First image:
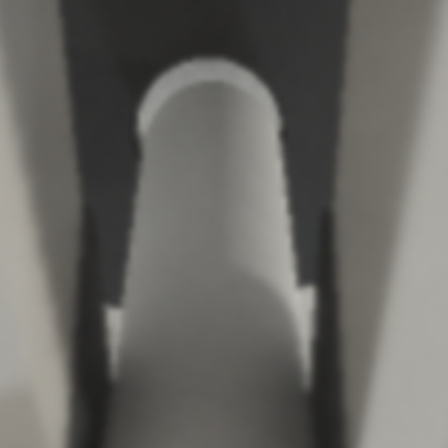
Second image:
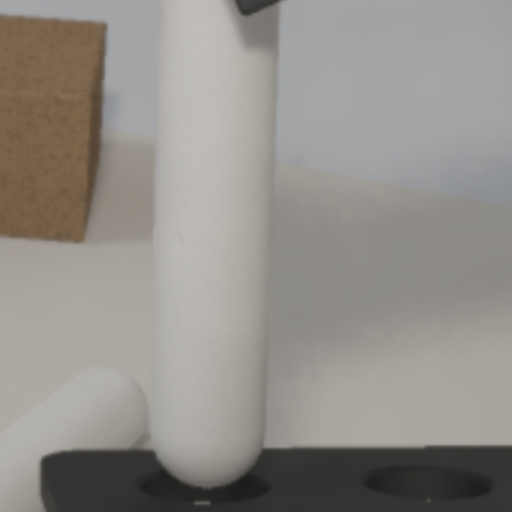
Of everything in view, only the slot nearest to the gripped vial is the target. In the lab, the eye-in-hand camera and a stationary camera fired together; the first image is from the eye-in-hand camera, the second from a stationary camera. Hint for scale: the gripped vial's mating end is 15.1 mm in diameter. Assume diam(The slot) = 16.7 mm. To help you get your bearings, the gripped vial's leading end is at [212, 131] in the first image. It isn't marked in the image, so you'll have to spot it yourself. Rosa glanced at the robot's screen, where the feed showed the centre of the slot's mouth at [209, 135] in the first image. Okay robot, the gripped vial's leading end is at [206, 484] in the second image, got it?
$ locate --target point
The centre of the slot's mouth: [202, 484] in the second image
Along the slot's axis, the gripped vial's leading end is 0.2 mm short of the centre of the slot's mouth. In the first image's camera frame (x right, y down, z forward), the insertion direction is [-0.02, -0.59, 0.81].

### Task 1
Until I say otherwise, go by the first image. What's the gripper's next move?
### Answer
It's lined up and straight, so push it straight in.
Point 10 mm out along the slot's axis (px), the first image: [208, 164]
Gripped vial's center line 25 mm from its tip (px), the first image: [211, 210]
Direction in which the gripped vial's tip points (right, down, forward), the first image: [-0.02, -0.59, 0.81]
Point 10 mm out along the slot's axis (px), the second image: [204, 410]
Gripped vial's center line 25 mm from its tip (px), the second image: [211, 296]
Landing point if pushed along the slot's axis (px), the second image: [206, 485]
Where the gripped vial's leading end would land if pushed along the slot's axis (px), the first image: [212, 131]
